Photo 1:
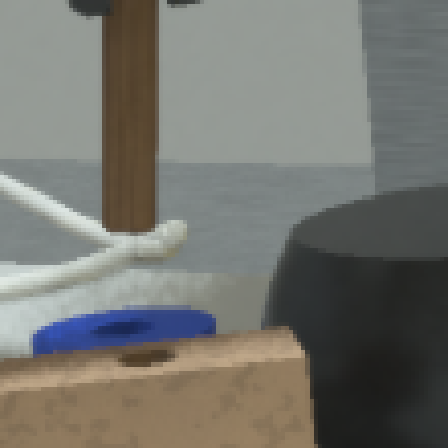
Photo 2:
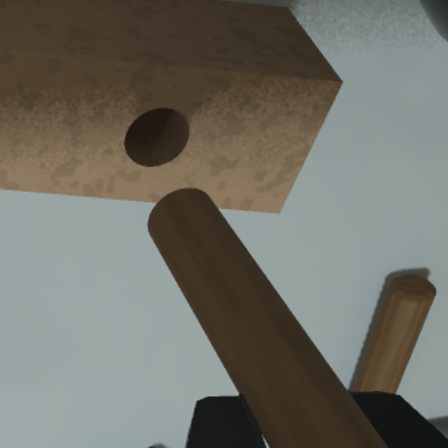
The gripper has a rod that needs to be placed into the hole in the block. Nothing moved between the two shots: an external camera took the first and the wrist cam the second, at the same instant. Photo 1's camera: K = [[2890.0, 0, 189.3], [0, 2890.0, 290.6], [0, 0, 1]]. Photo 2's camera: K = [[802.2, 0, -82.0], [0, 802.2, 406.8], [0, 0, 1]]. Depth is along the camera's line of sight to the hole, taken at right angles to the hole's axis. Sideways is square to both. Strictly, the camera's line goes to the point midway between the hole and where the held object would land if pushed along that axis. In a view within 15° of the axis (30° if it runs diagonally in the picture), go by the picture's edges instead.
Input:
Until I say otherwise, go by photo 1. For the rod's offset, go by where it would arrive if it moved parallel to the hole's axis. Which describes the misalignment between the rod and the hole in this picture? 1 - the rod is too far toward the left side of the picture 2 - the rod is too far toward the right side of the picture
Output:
1
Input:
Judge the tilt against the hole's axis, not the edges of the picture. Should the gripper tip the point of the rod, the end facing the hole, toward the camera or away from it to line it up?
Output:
Away from it
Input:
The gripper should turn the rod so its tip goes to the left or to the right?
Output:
So the tip goes to the right.
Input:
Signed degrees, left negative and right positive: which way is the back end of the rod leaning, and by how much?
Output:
+6°
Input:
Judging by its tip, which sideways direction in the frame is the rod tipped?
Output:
Left
